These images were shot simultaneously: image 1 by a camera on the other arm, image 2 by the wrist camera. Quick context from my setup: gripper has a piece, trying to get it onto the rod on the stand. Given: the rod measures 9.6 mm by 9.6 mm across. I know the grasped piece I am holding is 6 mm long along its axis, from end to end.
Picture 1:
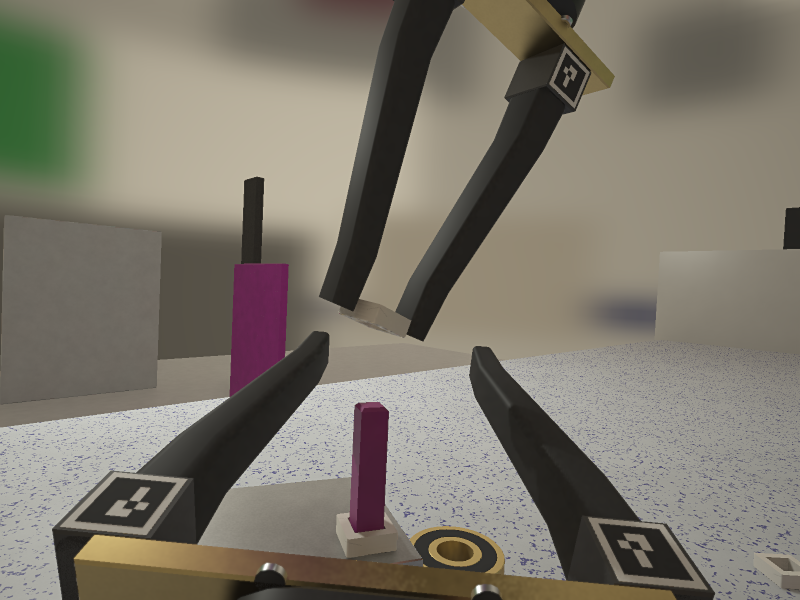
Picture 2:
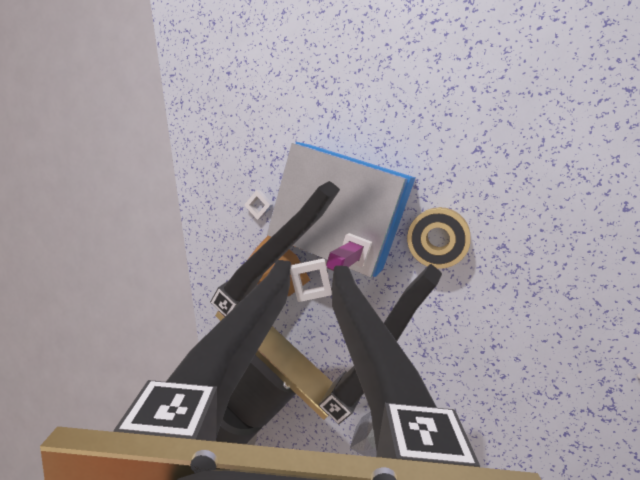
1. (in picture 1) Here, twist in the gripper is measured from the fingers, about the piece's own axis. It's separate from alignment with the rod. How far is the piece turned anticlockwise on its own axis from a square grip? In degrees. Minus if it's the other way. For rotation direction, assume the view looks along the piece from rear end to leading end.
18
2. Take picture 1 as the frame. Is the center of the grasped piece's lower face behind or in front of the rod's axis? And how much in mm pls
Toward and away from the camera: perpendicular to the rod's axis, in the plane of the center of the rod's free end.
3.5 mm in front
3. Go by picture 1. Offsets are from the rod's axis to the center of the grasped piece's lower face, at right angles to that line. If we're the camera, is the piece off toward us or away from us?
toward us
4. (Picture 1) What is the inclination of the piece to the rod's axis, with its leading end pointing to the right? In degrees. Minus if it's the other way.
-18
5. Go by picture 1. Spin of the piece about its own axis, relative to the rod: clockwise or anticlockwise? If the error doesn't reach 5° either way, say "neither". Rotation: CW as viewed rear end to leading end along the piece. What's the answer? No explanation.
Anticlockwise
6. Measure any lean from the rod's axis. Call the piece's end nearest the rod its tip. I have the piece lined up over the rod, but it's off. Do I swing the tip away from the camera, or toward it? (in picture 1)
Away from the camera.
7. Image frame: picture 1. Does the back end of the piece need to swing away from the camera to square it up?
No
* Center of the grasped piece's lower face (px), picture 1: [371, 325]
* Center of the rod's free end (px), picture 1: [371, 404]
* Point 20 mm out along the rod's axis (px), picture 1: [374, 346]
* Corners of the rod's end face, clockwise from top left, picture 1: [358, 402], [378, 401], [384, 407], [364, 407]
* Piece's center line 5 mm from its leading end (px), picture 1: [376, 311]
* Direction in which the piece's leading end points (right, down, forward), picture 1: [-0.34, 0.93, -0.15]
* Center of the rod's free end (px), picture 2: [334, 263]
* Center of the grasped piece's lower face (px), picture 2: [311, 278]
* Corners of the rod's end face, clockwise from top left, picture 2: [330, 255], [342, 259], [338, 271], [326, 266]
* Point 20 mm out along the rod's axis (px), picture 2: [322, 271]
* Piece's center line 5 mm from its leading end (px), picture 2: [311, 281]
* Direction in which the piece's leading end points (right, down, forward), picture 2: [0.03, -0.18, 0.98]
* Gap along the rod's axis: 27.3 mm
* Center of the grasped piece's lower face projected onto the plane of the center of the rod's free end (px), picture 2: [329, 266]
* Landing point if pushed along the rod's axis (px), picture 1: [367, 407]
